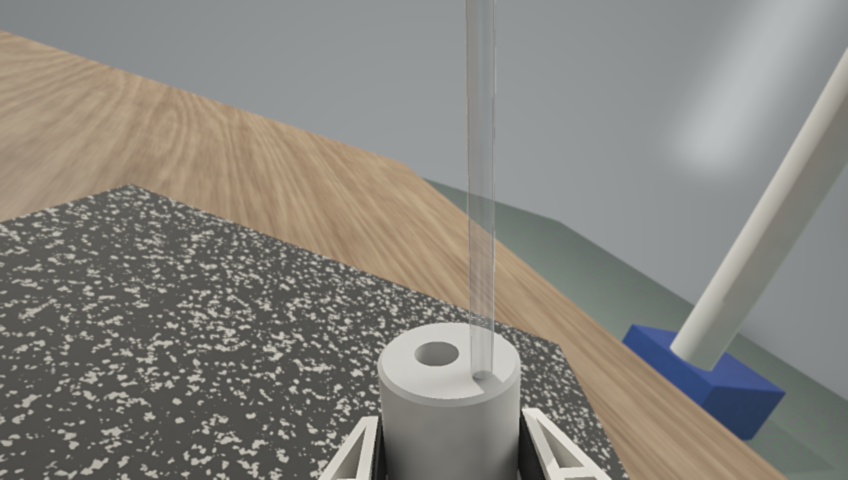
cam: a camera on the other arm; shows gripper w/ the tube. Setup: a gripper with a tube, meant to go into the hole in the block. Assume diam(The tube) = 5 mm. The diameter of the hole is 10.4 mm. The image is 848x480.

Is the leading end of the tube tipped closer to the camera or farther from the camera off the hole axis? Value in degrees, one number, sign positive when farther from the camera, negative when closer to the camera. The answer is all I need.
0
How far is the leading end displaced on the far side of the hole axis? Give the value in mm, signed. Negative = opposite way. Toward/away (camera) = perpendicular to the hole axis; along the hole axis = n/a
-8.3
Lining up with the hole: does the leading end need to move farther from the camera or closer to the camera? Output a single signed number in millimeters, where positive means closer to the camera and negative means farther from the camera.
-8.3
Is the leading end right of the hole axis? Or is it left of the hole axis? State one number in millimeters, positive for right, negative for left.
9.8
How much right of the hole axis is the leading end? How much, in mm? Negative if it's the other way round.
9.8
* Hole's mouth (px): (436, 353)
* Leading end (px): (481, 371)
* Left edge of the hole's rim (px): (414, 353)
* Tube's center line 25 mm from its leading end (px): (481, 261)
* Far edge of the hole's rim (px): (437, 341)
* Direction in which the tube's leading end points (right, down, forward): [0.04, 0.94, 0.33]
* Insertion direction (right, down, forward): [0.04, 0.94, 0.33]
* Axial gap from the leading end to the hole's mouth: 0.9 mm
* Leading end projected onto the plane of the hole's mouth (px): (481, 375)
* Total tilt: 0 degrees
